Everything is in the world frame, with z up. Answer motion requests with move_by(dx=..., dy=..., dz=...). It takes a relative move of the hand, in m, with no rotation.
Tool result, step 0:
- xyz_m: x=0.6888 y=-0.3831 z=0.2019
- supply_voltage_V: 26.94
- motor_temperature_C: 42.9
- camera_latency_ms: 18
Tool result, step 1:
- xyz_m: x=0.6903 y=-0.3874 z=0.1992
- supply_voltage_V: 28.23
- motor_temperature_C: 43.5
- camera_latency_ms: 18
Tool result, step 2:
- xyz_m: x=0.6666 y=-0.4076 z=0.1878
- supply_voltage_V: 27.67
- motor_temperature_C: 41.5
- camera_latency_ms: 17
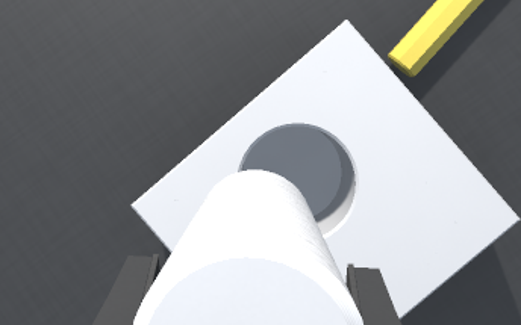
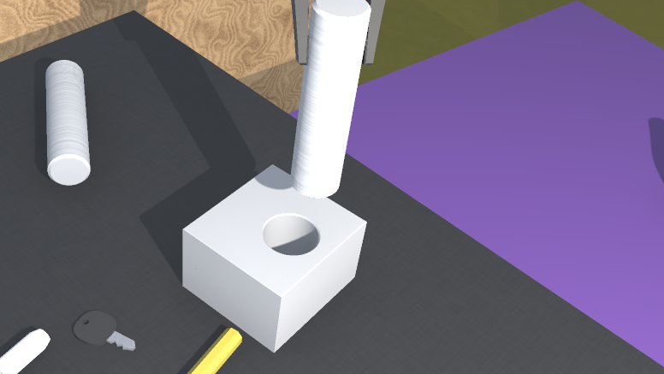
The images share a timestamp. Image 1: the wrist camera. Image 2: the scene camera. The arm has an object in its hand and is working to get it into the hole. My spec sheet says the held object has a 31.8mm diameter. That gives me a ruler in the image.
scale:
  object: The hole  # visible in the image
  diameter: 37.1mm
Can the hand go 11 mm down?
move_by(dx=0.0000, dy=0.0000, dz=-0.0110)
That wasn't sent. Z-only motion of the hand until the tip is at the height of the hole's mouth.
move_by(dx=0.0000, dy=0.0000, dz=-0.0366)
